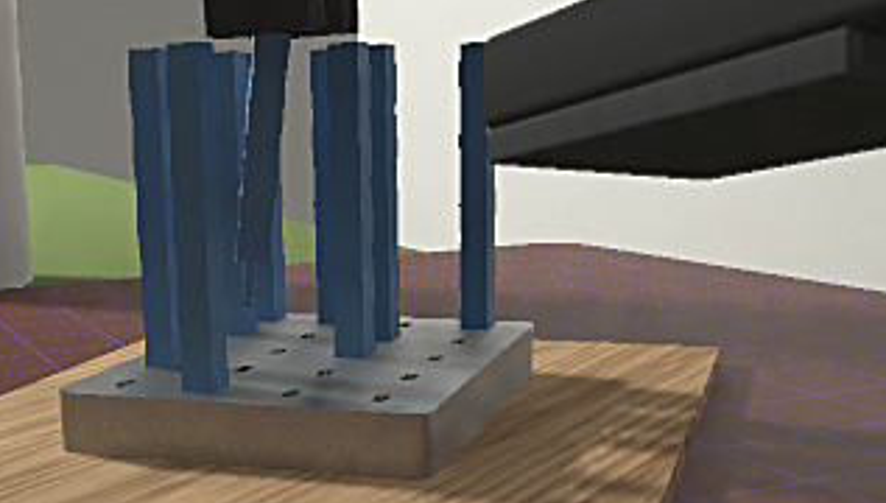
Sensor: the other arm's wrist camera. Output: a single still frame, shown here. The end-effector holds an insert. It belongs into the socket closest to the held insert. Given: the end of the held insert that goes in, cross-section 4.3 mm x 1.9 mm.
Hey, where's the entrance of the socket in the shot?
(244, 368)
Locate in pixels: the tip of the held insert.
(247, 302)
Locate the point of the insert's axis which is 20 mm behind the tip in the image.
(257, 196)
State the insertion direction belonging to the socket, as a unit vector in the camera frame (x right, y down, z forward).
[0.03, 0.98, 0.21]
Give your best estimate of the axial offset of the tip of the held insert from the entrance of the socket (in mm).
13
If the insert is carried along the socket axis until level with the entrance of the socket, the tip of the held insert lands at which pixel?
(250, 372)
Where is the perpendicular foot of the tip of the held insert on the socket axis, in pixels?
(241, 300)
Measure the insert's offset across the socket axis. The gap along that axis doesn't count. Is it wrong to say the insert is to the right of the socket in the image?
No
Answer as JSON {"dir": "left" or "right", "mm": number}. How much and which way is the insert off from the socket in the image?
{"dir": "right", "mm": 1}
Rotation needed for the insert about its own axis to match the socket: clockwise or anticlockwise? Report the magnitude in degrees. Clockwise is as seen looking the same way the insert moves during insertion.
Hard to tell from this view: somewhere between 33° clockwise and 22° anticlockwise. I'd look again from closer, or from another side.
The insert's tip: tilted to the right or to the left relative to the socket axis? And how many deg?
7° left
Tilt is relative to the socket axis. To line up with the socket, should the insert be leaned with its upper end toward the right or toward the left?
Its upper end should be leaned toward the left.
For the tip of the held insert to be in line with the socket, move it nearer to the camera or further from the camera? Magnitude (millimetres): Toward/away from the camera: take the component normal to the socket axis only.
Can't tell exactly from this view: probably between 5 mm nearer and 7 mm further. A closer look or another angle would help.
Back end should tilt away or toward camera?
away
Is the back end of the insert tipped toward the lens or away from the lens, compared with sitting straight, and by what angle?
Toward the lens, 12°
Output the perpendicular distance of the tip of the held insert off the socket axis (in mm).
4
